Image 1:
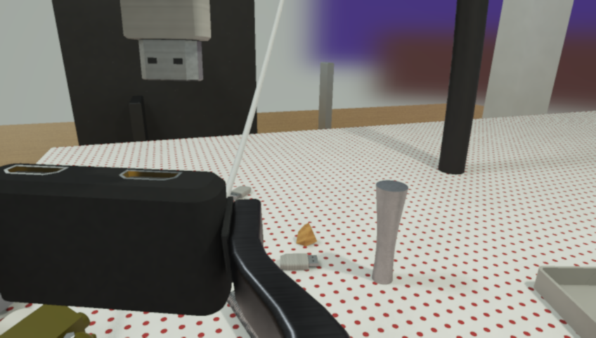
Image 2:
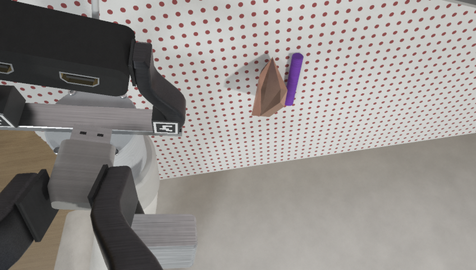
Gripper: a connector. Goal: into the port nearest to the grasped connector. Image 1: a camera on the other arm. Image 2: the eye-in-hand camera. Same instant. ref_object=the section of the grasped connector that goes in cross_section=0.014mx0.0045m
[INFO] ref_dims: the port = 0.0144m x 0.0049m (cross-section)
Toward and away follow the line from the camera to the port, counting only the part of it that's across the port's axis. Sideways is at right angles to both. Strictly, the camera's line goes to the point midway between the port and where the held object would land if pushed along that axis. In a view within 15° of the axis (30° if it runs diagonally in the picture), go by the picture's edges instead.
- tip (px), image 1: [171, 79]
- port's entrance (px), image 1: [149, 175]
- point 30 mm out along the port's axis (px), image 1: [133, 57]
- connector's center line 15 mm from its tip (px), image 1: [166, 11]
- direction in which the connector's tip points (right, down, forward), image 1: [-0.02, 0.96, 0.27]
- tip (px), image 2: [93, 129]
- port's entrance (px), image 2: [80, 79]
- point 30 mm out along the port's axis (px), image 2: [64, 134]
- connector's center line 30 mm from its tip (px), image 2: [78, 195]
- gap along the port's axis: 25.1 mm
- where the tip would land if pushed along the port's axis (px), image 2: [103, 86]
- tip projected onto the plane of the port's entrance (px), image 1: [181, 179]

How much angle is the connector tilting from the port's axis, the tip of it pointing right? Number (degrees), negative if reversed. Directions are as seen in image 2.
1

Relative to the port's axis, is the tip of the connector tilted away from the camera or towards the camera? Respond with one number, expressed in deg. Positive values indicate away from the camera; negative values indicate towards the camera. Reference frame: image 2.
4

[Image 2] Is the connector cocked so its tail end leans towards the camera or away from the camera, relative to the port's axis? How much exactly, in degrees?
towards, 4°

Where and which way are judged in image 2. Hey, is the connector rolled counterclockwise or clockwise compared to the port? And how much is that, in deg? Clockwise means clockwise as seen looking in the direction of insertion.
clockwise, 3°

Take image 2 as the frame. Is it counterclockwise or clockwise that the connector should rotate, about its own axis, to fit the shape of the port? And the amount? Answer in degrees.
counterclockwise, 3°

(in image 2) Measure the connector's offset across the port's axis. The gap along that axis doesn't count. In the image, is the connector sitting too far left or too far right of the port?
Right

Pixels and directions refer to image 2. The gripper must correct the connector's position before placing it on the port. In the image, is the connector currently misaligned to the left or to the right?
To the right

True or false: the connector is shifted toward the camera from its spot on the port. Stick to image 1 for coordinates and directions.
True

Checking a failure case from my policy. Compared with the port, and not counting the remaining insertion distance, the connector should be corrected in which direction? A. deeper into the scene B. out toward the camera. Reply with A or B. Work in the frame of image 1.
A
